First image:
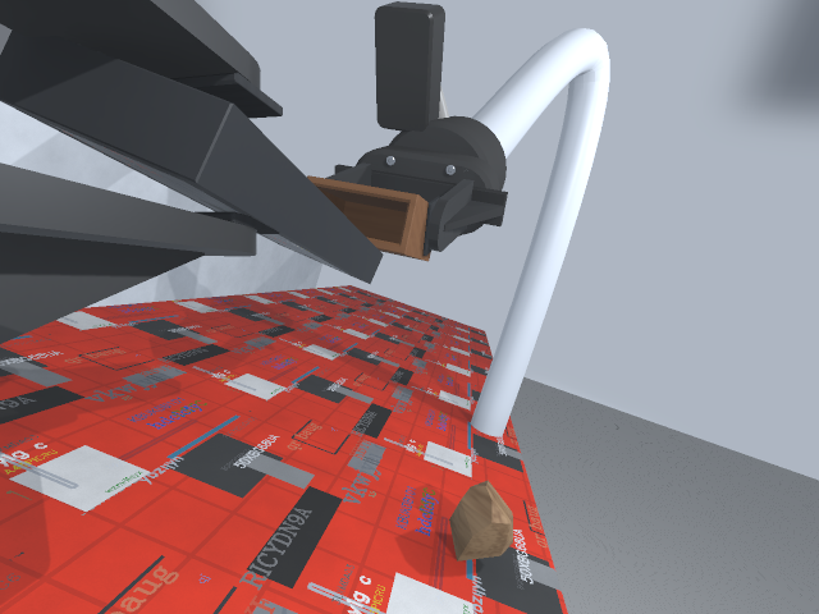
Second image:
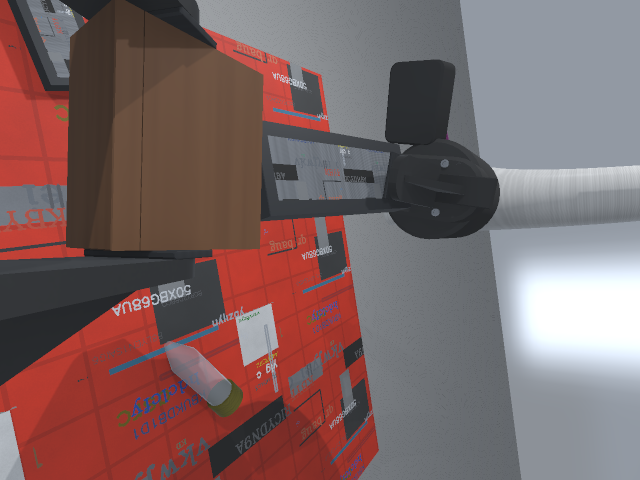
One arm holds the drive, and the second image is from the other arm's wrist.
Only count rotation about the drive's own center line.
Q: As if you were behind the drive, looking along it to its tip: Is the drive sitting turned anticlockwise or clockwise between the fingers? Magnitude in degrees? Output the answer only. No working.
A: 21° clockwise
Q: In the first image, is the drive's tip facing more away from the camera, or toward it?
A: Away
